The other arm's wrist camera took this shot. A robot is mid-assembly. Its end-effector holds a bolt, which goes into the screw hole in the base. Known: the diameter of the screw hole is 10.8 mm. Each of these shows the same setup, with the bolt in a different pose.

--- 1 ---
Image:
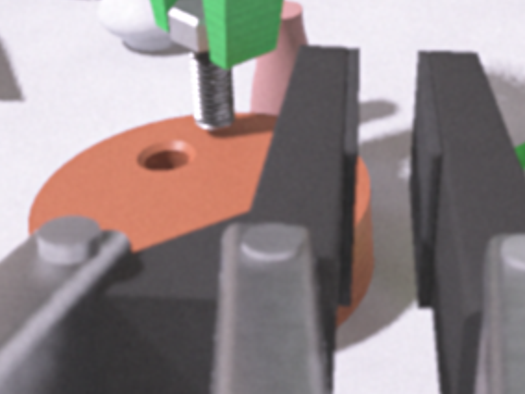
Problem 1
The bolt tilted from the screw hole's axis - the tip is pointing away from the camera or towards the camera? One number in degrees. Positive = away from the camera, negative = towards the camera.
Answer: 4
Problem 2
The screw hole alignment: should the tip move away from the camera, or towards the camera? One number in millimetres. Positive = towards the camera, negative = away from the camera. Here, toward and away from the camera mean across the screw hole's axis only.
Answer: 9
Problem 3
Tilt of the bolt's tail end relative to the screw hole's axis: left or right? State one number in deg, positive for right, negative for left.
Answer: 3
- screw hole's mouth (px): [166, 155]

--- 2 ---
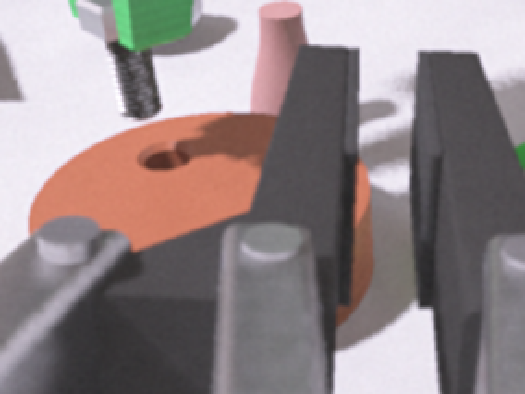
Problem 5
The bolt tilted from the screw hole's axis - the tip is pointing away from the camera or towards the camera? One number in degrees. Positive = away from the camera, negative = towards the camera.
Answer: 4
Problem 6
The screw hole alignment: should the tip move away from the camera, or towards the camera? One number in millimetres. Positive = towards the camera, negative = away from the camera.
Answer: 1
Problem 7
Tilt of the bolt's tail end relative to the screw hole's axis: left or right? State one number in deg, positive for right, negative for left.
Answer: -2
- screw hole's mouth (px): [166, 155]

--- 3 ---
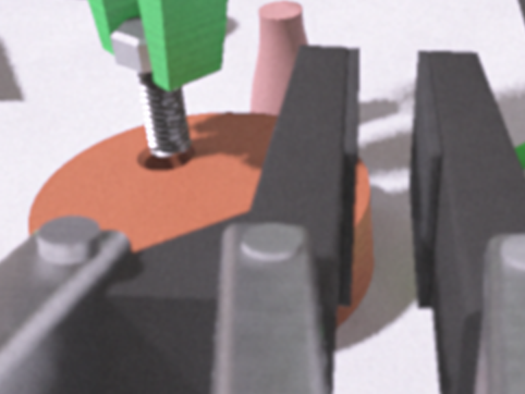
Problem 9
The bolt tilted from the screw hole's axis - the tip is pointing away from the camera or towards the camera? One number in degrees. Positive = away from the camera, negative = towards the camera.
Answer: -2
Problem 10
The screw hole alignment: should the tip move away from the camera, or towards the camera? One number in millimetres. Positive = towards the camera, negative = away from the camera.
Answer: 1
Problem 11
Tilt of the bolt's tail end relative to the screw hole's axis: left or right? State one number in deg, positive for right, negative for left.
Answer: -1
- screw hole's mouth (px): [166, 155]

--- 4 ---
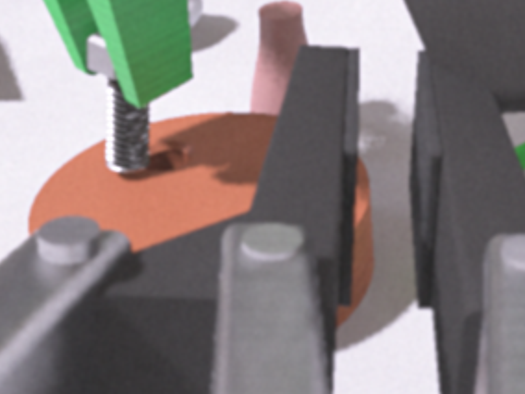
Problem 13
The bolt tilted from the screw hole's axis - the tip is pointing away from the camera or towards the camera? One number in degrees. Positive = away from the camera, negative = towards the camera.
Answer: -6
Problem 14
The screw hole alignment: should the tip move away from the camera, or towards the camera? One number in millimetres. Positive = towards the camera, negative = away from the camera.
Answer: -4
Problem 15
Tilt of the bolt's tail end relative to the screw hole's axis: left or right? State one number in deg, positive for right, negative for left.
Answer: 10
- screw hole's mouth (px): [166, 155]

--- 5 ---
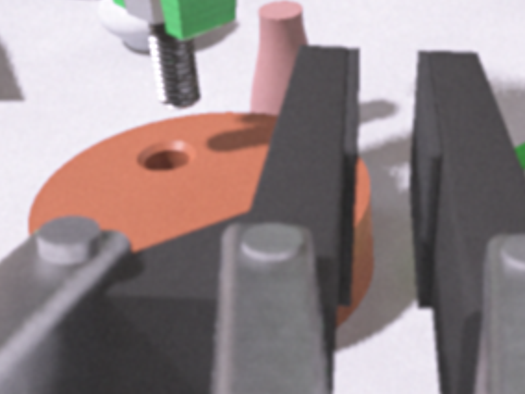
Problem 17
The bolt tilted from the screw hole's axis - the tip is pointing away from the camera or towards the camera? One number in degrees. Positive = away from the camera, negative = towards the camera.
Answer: 0
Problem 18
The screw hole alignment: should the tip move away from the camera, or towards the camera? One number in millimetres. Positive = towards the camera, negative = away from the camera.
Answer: 2
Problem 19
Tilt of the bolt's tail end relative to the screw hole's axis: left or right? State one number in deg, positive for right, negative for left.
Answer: 0
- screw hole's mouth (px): [166, 155]

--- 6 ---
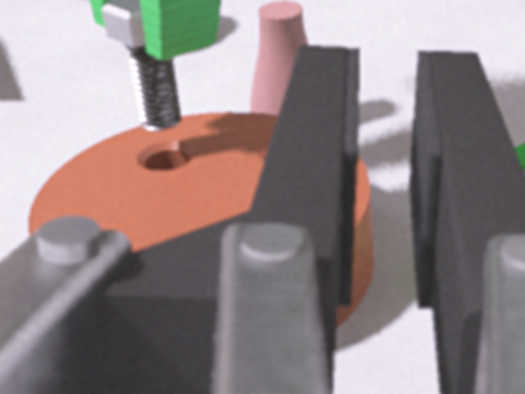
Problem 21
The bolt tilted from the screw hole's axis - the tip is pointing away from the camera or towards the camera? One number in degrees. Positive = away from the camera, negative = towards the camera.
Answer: 0
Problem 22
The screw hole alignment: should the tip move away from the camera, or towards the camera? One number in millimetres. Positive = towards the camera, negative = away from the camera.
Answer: 2
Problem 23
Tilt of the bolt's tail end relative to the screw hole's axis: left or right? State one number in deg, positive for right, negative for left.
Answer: 0
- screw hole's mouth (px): [166, 155]

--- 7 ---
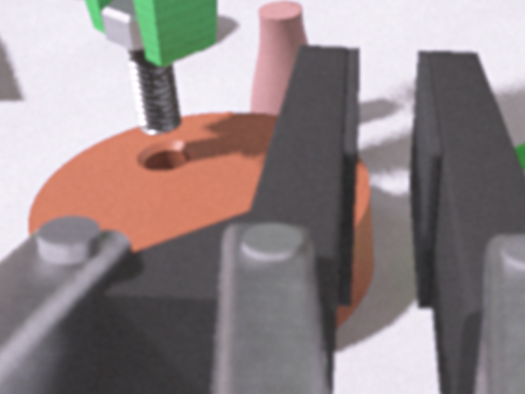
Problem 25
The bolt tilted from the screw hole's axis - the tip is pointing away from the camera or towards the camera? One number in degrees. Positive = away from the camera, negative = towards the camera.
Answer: 0
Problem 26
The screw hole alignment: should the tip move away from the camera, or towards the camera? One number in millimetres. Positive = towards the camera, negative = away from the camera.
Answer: 0
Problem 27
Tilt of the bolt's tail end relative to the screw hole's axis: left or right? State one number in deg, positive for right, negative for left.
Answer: 0
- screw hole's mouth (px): [166, 155]
